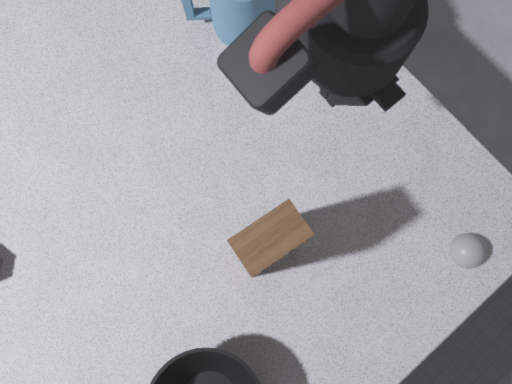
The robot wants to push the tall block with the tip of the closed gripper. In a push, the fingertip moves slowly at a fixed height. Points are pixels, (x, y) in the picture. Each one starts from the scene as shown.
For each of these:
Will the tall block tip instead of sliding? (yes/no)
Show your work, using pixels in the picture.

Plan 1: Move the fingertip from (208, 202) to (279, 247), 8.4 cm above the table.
Center of mass: (268, 243)
The push is 8.4 cm up, and the edge of the base is 2.0 cm past the center of mass.
Tipping takes table friction over about 0.2, and most tables have more.
Answer: yes

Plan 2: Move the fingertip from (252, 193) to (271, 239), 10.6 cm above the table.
Center of mass: (268, 243)
The push is 10.6 cm up, and the edge of the base is 1.8 cm past the center of mass.
Tipping takes table friction over about 0.2, and most tables have more.
Answer: yes
